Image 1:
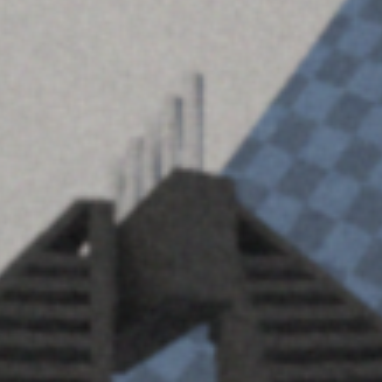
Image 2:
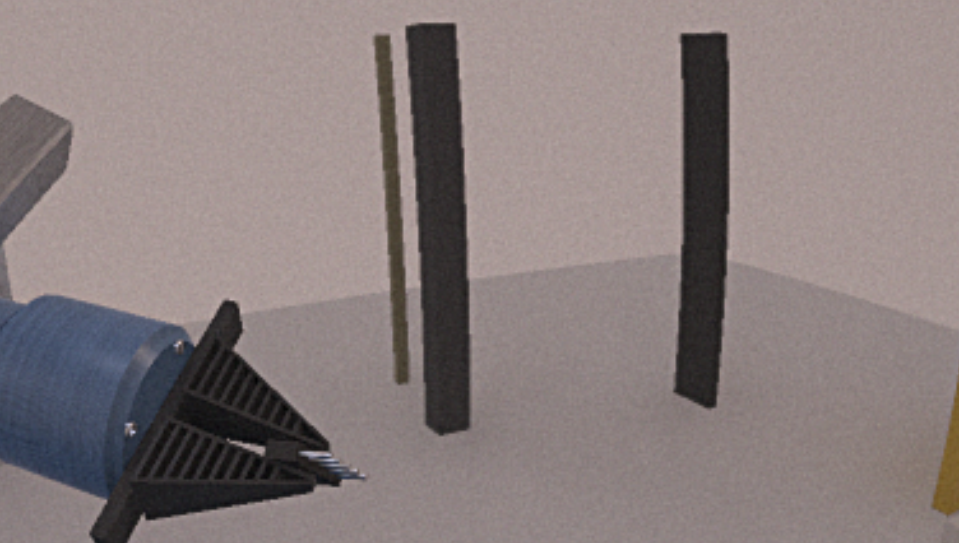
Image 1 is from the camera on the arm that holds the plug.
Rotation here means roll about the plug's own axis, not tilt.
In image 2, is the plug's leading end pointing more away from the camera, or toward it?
toward
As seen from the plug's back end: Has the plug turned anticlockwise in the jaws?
no
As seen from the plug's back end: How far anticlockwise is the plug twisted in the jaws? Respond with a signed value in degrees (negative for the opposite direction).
-18
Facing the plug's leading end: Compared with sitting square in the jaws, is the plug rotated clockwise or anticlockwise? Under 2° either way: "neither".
anticlockwise
